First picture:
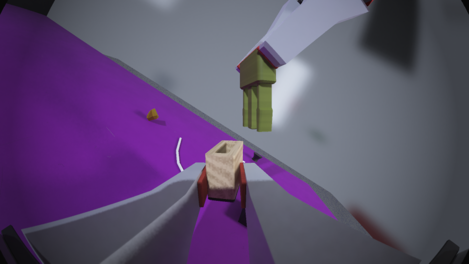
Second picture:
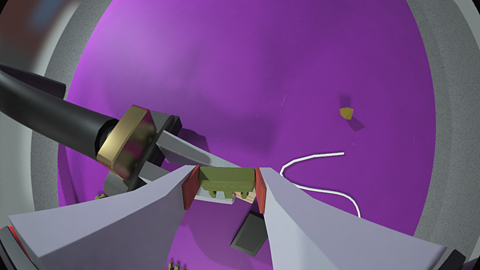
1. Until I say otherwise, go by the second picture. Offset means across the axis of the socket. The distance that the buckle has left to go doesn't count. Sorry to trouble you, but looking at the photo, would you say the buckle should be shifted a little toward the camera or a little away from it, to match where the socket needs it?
away
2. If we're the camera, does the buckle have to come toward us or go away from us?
away from us
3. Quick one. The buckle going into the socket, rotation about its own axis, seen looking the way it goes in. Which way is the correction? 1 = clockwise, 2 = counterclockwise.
1
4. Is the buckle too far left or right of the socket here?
left
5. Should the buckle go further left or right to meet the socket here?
right
